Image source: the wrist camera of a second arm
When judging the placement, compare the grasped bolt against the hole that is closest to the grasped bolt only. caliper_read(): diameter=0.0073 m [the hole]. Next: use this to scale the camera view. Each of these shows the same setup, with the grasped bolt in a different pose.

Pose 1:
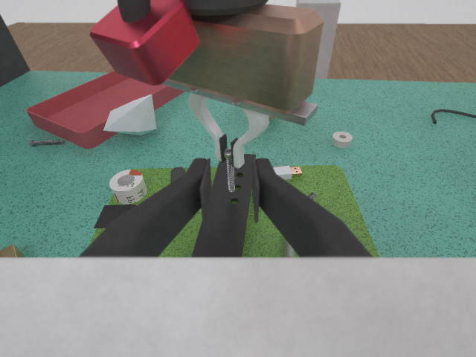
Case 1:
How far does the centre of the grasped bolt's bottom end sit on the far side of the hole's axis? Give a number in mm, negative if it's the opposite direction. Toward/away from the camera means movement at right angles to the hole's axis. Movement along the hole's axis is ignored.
+4.2

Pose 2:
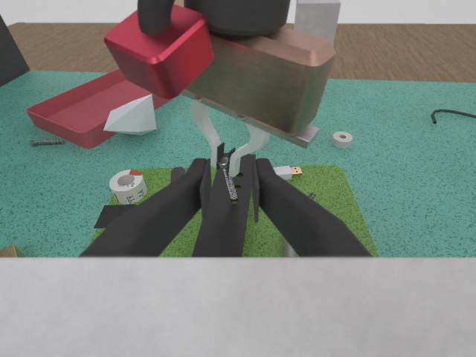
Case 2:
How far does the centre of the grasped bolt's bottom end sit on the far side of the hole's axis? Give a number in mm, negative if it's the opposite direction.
+0.4

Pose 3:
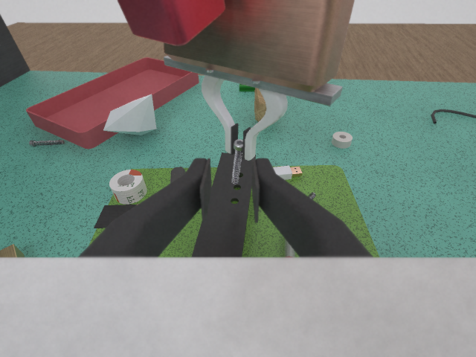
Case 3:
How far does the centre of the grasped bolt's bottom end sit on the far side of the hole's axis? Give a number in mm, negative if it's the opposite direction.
+1.5

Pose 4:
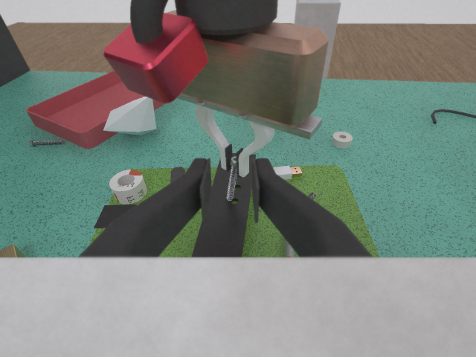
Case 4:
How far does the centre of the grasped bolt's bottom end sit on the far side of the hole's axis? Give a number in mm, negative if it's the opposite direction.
+1.2

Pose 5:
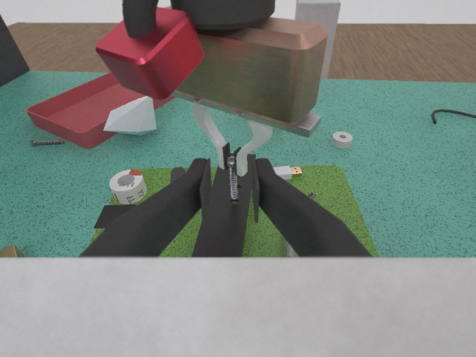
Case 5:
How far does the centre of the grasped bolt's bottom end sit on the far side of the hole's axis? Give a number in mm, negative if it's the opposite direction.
0.0

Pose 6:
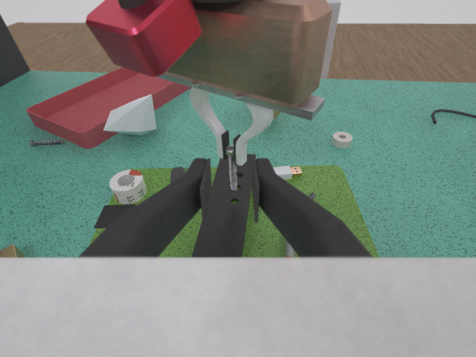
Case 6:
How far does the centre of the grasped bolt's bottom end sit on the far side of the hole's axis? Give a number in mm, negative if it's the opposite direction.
0.0

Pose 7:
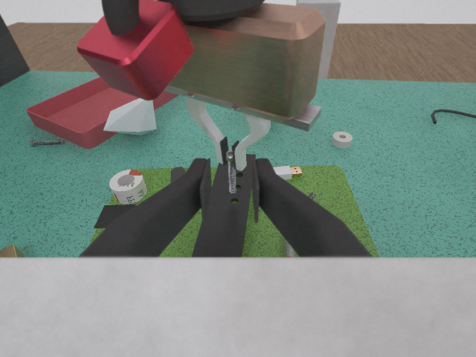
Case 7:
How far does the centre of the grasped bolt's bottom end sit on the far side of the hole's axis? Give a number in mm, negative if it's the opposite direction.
+0.3

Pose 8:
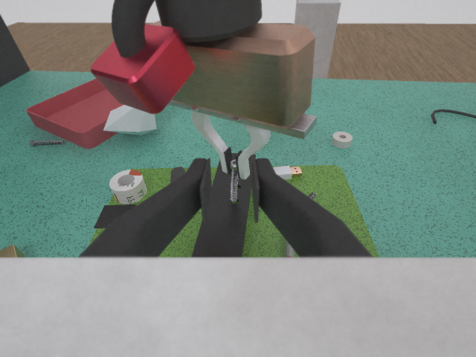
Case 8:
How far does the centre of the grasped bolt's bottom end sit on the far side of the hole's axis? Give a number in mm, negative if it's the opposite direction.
+1.2
